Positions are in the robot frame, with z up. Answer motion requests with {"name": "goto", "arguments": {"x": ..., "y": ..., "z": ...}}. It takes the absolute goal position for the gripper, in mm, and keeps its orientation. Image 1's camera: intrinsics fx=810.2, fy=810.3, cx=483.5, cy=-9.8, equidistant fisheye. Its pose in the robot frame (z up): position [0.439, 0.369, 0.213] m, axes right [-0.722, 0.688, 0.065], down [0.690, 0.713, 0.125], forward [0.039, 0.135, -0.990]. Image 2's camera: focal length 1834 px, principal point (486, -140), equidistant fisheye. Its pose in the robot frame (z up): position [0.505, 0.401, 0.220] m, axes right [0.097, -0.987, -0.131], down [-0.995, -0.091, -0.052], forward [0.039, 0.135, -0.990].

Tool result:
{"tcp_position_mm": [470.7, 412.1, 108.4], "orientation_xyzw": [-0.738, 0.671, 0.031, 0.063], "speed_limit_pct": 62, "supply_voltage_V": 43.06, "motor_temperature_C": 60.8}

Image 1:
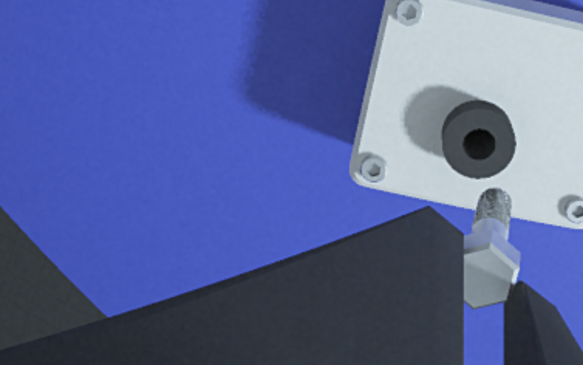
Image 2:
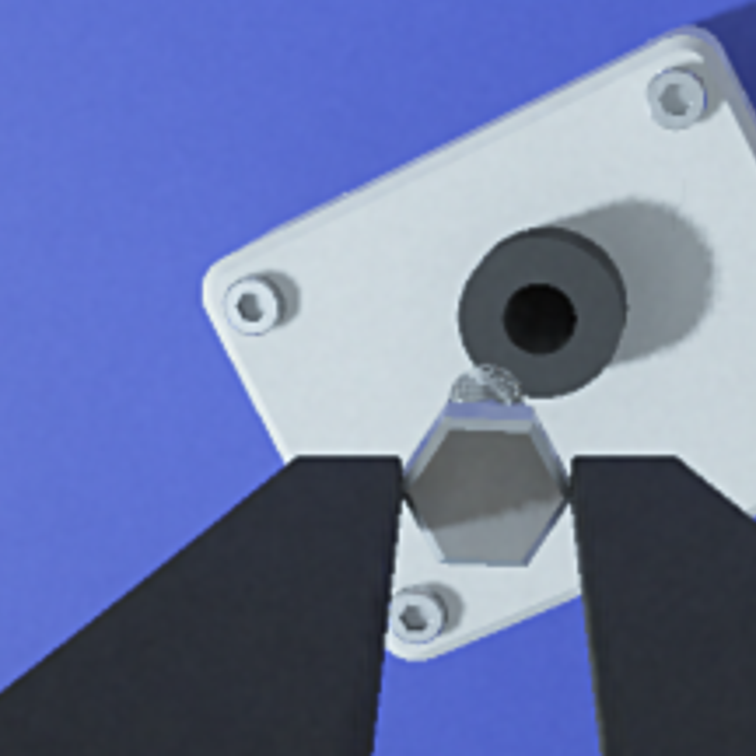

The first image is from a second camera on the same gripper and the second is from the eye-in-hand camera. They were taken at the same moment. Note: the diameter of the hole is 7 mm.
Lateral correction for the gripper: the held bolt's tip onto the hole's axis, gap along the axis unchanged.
{"name": "goto", "arguments": {"x": 471.1, "y": 411.3, "z": 108.4}}
